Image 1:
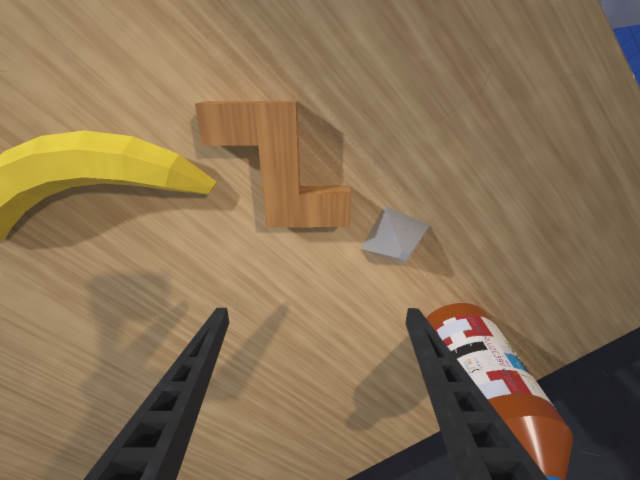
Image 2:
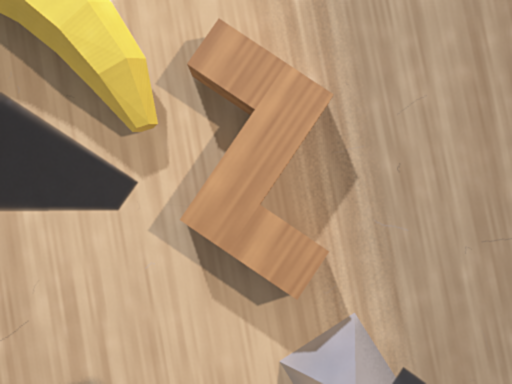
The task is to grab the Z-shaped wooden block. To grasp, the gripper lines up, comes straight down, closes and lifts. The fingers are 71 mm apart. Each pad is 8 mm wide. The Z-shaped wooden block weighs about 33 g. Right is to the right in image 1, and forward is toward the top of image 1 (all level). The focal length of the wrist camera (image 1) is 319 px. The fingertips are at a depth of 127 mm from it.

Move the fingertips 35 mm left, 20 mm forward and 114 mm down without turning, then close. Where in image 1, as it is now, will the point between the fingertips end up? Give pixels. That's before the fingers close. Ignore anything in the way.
[267, 181]

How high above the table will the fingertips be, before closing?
-6 mm

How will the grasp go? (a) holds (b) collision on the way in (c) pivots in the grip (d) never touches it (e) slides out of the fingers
b

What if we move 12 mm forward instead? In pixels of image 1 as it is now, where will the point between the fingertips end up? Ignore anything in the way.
[317, 291]

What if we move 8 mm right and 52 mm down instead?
[332, 251]
